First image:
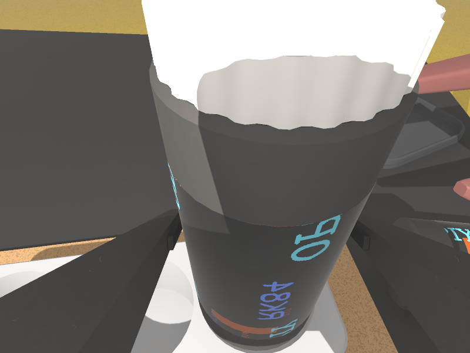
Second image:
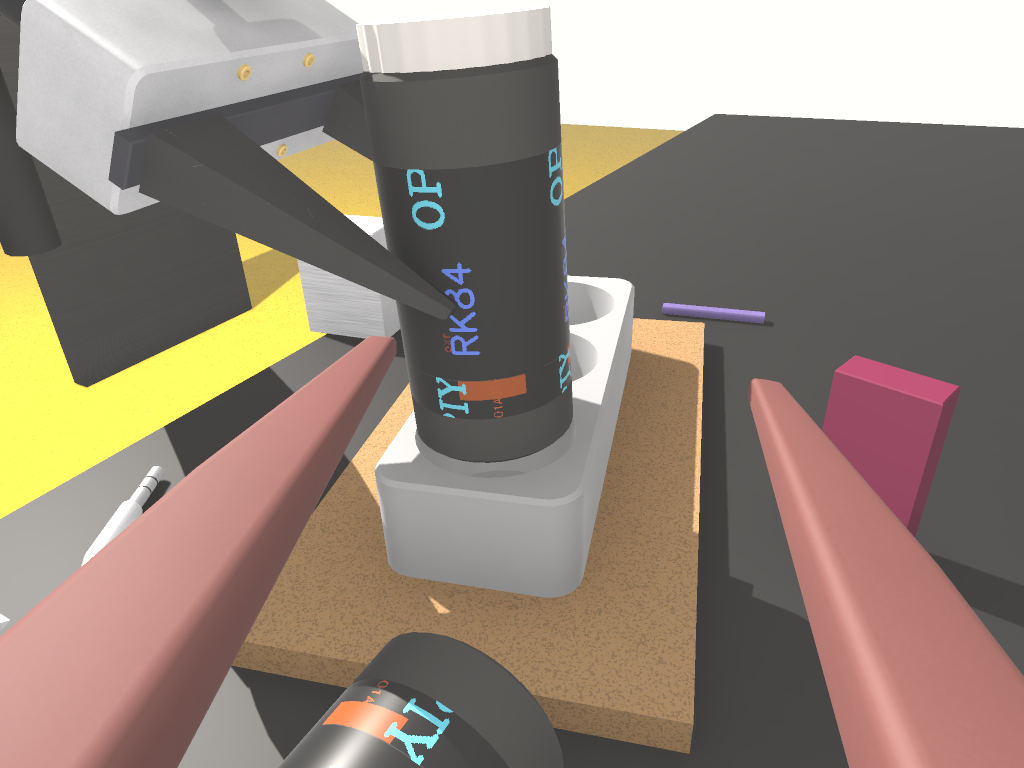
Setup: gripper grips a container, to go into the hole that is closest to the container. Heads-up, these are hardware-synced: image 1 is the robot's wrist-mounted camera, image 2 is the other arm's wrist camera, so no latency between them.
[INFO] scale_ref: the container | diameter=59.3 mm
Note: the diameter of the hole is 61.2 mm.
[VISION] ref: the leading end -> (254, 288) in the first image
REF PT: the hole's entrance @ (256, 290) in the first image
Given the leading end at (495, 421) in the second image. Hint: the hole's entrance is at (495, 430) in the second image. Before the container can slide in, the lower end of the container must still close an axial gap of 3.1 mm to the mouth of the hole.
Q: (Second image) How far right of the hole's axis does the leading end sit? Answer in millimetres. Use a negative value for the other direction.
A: 0

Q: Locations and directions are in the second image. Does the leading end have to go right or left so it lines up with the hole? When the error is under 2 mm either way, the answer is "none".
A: none

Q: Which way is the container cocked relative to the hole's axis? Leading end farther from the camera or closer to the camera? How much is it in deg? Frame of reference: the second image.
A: 1 deg closer

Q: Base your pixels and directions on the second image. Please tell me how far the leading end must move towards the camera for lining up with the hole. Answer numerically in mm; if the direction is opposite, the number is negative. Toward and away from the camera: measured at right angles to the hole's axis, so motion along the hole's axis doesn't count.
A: 1

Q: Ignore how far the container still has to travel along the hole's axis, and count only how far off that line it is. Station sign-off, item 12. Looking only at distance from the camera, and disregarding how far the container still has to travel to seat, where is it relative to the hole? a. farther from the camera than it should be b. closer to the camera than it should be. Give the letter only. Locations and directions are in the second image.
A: a

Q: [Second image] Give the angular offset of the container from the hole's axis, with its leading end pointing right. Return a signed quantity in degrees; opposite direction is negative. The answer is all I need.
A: 3

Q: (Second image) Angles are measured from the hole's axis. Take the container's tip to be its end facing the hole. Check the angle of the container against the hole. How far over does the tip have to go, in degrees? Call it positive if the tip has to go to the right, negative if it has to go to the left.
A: -3°
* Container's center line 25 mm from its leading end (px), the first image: (257, 266)
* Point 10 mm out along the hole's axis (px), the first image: (257, 281)
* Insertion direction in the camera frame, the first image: [0.01, 0.72, 0.69]
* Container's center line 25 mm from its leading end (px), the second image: (489, 362)
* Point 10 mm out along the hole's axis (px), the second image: (494, 407)
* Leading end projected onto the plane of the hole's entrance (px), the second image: (495, 428)
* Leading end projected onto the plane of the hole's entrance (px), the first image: (254, 291)

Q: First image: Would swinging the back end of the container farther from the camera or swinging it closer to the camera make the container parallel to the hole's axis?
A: Farther

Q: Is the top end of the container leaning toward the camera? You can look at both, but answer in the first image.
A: Yes
